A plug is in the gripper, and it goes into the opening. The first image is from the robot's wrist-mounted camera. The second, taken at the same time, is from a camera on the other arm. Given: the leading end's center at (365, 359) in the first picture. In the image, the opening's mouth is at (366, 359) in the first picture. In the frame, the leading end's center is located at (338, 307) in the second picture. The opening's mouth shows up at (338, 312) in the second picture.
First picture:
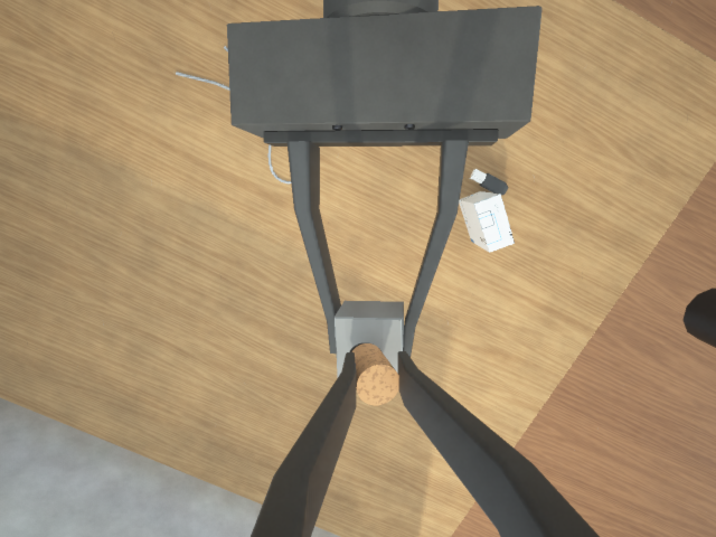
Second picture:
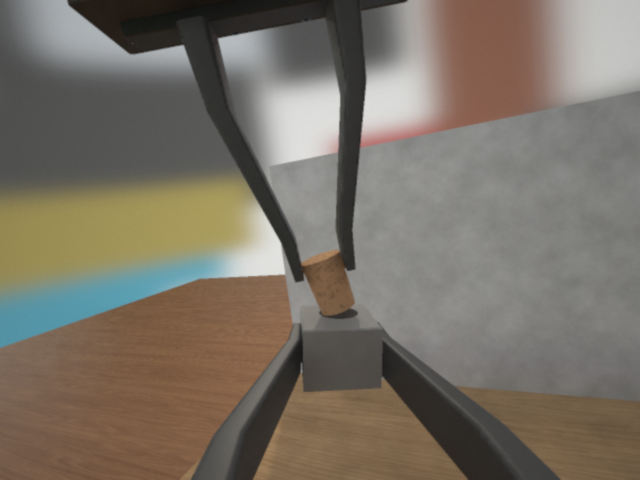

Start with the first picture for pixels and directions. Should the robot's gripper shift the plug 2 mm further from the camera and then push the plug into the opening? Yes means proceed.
No. Swing the plug's back end 19.1° to the left and 6.9° further from the camera, pivoting on its leading end. Then make that move, and push it straight in.
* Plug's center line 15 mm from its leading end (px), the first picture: (372, 372)
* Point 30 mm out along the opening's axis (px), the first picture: (357, 390)
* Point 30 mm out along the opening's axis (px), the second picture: (338, 254)
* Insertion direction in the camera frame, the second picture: [0.00, 0.99, 0.10]
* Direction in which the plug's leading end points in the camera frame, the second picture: [0.34, 0.93, 0.14]
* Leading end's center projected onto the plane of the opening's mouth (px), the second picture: (338, 313)
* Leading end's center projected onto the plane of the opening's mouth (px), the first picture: (366, 356)
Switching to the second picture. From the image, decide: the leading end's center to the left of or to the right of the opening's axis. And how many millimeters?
0 mm
